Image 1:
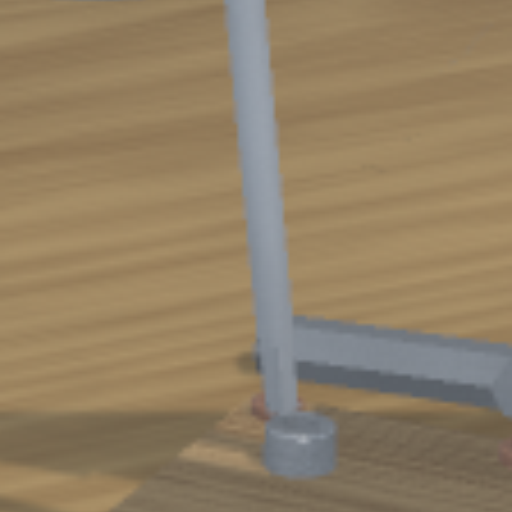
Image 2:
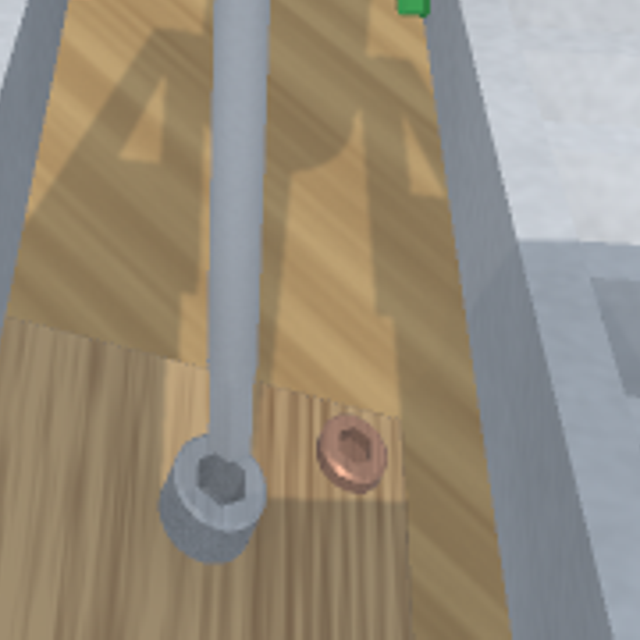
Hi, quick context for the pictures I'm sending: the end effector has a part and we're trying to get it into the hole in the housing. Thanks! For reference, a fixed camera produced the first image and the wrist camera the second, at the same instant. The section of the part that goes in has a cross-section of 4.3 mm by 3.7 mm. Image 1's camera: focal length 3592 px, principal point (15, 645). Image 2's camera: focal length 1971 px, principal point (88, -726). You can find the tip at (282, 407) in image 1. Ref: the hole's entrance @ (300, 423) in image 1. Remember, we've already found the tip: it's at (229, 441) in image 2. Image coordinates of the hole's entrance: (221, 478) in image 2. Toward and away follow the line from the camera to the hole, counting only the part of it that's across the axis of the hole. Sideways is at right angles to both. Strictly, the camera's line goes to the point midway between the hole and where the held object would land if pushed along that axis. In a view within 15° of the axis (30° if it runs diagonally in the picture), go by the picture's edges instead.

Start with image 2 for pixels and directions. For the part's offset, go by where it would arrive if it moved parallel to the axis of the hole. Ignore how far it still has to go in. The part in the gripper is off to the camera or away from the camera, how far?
Away from the camera, 2 mm.

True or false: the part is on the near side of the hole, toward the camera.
False

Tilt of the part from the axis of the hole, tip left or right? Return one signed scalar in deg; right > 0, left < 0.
+14

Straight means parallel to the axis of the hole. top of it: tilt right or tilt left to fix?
right
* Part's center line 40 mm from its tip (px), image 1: (254, 111)
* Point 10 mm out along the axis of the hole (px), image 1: (303, 343)
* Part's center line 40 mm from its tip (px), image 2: (239, 108)
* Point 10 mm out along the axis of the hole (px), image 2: (254, 407)
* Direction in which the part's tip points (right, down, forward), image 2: [0.01, 0.91, 0.42]
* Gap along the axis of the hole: 1 mm
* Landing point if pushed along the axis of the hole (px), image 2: (225, 451)
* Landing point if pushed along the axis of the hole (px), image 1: (281, 418)
